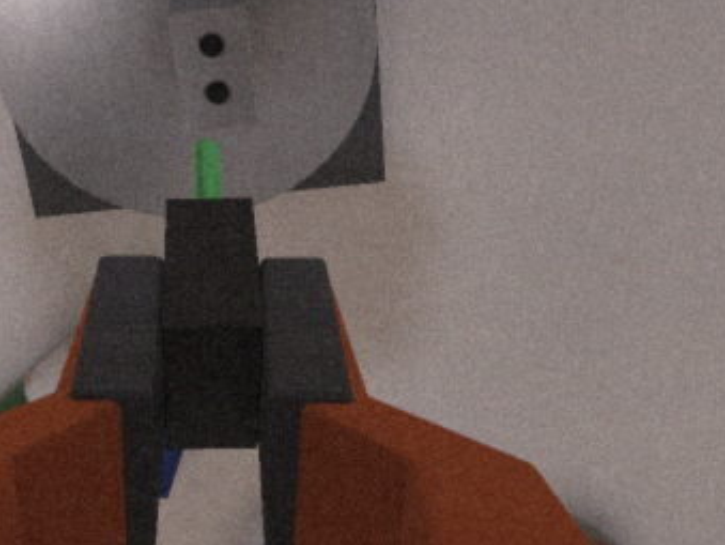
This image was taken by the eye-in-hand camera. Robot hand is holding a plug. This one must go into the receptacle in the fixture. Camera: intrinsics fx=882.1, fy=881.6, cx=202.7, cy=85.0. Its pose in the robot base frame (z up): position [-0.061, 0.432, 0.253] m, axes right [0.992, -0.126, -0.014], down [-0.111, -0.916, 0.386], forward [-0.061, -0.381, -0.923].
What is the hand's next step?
Tilt the plug's back end 9.3° toward the viewer, pivoting on its leading end. Twist it 7.4° anticlockwise, as seen from its back end. Shift the plug 1.3 mm to the right. Then push it straight in.

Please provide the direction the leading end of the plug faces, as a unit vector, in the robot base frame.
[-0.01, 0.16, -0.99]

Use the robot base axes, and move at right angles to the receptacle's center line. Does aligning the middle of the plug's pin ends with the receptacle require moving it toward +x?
Yes

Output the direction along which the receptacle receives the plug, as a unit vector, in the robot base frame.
[0.00, 0.00, -1.00]

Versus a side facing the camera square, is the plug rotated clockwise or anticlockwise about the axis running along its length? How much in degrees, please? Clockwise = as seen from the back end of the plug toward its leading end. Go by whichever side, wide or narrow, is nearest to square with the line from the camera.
1.5° clockwise

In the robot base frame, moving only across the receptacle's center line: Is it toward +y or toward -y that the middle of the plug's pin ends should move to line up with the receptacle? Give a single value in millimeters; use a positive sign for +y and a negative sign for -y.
0.0

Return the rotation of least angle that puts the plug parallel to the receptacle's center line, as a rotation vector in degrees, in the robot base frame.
[-9, 0, 0]
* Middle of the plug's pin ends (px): (206, 177)
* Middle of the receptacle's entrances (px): (214, 70)
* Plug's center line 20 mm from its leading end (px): (208, 254)
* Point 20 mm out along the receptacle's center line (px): (214, 106)
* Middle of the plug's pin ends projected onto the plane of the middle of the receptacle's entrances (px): (208, 71)
